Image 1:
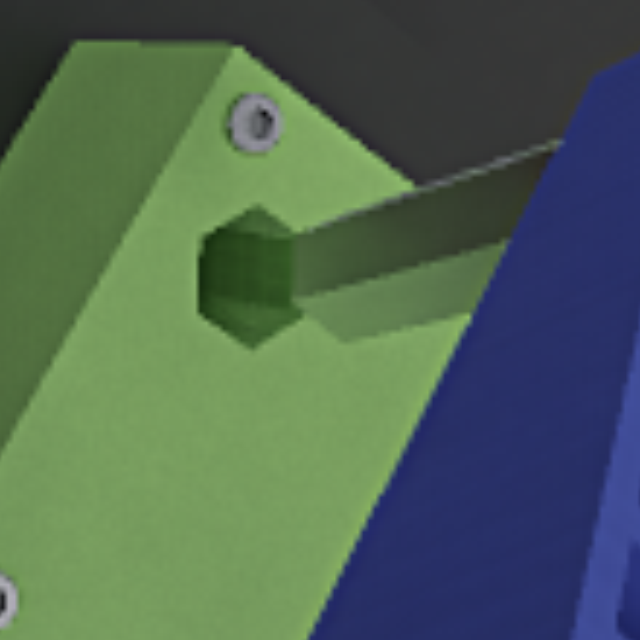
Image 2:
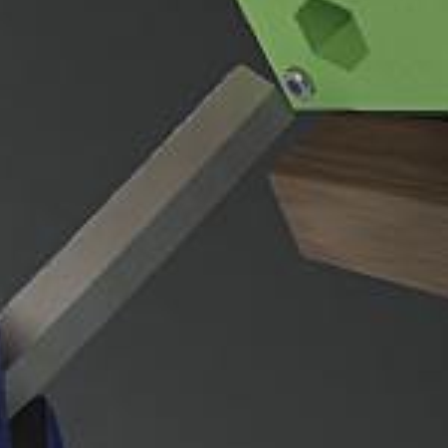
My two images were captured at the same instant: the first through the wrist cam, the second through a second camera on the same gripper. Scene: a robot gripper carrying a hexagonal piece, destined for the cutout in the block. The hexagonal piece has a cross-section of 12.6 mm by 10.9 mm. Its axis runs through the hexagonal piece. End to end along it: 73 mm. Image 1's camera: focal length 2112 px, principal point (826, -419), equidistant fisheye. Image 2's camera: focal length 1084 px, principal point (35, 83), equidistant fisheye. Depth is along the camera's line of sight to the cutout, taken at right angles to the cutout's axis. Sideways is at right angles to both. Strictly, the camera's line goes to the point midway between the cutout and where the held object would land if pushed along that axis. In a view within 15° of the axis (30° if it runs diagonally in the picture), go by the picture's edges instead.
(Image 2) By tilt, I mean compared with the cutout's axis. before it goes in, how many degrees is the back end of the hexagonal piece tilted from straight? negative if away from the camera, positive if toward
-13°
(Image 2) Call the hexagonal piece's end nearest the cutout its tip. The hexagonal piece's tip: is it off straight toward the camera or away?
Toward, by 13°.
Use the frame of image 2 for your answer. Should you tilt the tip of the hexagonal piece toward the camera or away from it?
away
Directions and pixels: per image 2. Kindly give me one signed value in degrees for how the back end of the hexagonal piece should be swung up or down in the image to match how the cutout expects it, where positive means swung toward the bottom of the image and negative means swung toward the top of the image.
-5°
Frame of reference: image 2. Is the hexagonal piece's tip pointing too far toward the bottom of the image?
No
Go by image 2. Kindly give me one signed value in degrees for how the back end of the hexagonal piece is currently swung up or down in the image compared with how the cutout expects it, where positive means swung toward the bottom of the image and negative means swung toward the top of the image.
+5°
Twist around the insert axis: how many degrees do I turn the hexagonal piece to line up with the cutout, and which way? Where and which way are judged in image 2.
8°, counterclockwise
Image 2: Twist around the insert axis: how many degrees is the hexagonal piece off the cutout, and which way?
8°, clockwise
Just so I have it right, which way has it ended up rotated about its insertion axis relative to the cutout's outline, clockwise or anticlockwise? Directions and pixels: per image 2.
Clockwise
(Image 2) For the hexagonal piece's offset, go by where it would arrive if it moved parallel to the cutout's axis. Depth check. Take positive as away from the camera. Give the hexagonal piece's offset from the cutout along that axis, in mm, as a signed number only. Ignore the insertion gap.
+1.6
